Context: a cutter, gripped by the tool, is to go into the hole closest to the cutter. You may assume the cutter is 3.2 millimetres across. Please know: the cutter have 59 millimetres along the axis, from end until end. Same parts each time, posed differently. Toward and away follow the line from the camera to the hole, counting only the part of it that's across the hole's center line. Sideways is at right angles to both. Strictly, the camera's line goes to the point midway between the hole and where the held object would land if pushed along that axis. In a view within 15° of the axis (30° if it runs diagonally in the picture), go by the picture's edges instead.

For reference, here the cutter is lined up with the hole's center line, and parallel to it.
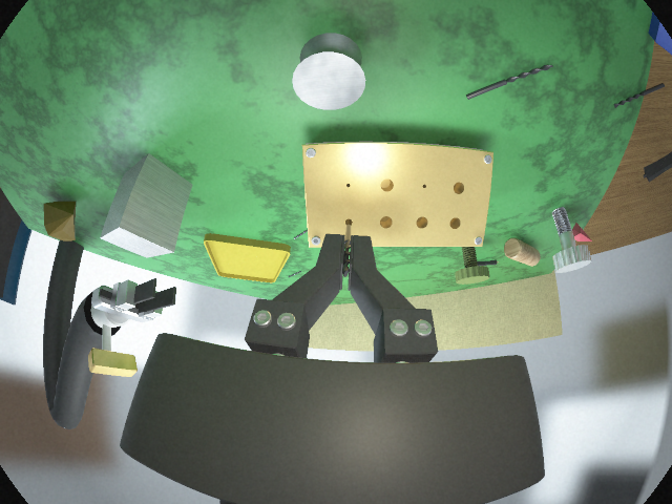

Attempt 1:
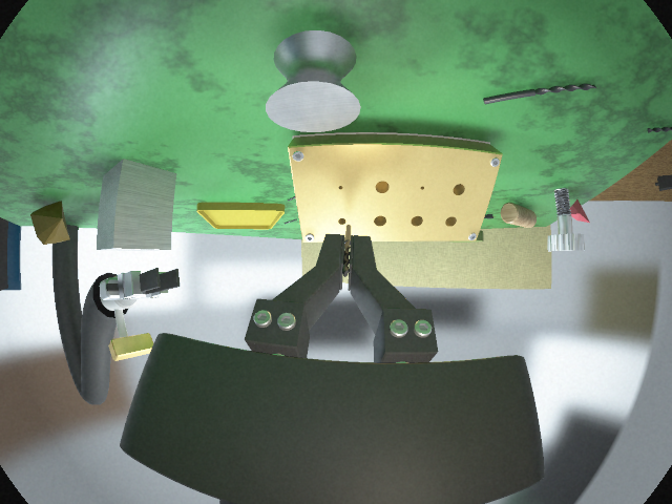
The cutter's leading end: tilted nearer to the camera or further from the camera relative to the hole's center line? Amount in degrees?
Further, 19 degrees
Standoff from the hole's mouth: 6.3 mm

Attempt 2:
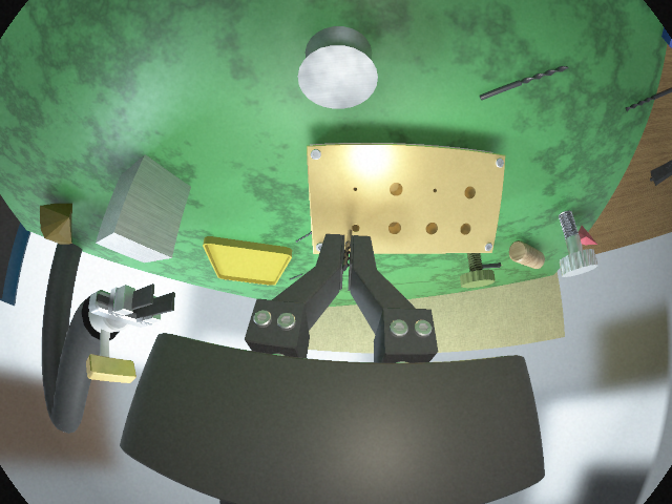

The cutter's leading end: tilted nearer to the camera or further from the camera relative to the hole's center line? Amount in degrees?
Further, 6 degrees
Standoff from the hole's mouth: 0.3 mm

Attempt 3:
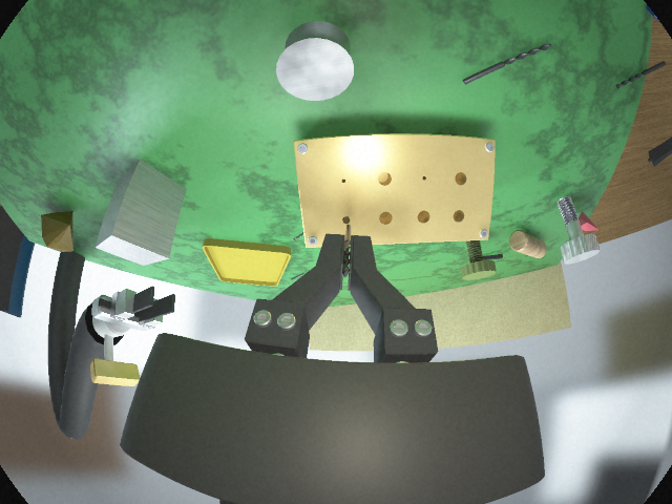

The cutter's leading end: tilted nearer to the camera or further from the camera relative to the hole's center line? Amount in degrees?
0 degrees
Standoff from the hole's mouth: 1.4 mm

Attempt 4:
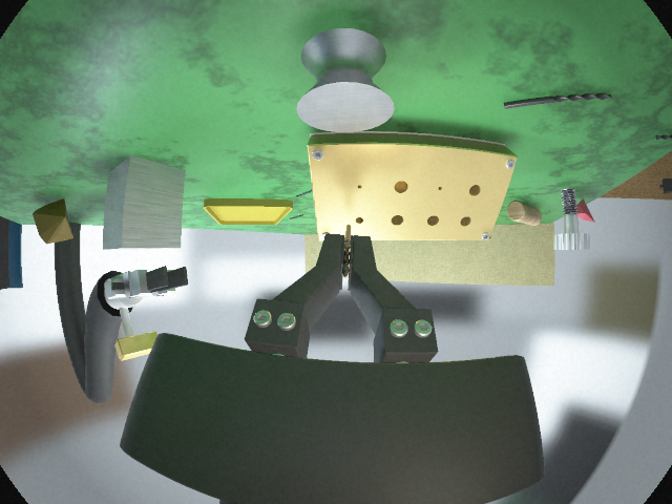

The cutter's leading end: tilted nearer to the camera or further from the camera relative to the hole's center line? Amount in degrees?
Further, 20 degrees
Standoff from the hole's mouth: 6.3 mm

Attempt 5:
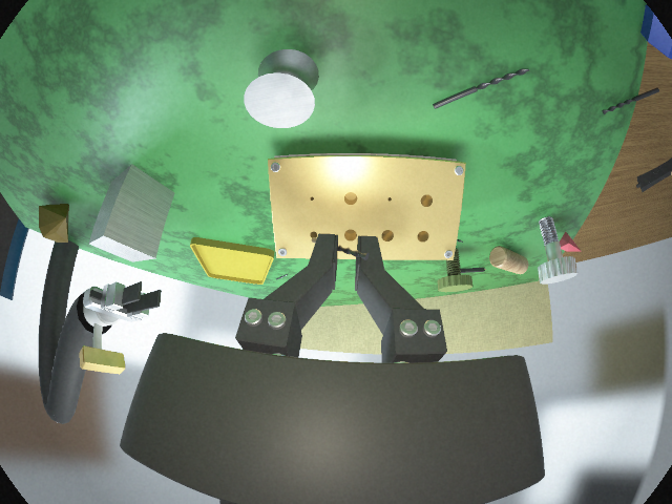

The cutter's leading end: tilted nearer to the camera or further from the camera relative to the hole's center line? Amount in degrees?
Further, 25 degrees
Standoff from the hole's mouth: 11.9 mm

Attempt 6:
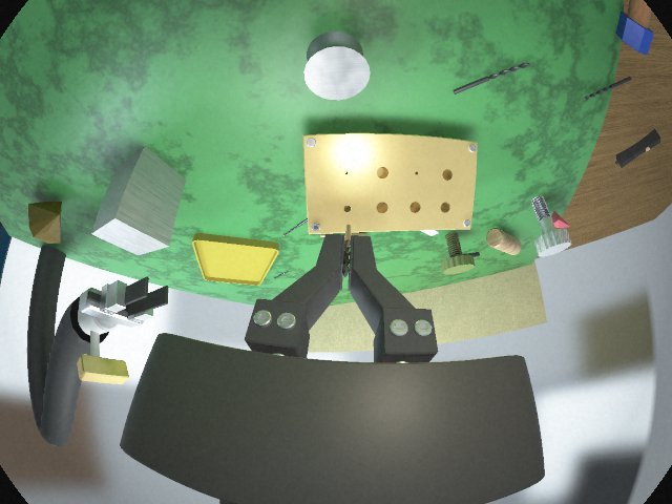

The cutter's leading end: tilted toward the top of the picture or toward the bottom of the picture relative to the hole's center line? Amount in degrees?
Up, 1 degree

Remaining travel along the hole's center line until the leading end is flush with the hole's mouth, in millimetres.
Unclear from nearly end-on: about 4 to 22 mm. A look from the side would settle it.

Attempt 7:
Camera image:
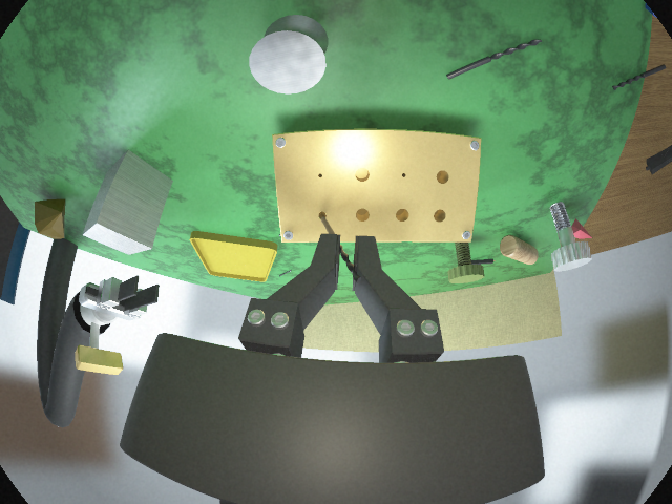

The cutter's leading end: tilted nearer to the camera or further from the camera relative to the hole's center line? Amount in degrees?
Nearer, 1 degree
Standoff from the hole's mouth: 1.7 mm
